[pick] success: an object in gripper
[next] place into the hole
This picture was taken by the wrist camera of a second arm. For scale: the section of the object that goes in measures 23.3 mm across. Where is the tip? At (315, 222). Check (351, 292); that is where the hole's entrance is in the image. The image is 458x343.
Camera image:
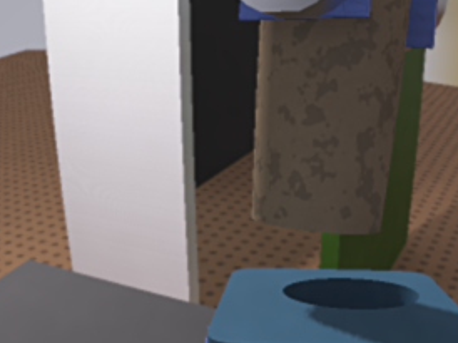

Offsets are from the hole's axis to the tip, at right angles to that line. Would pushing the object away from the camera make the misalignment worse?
No

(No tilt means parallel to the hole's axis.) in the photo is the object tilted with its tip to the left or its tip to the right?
left

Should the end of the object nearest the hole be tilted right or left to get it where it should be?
right
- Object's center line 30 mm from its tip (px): (332, 43)
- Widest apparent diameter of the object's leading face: 128 px
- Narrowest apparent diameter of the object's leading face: 17 px
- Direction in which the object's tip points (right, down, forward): [-0.08, 0.97, 0.25]
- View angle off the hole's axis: 77°
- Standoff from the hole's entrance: 12 mm
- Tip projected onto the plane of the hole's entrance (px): (313, 295)
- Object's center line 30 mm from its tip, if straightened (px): (318, 43)
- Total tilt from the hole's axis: 4°
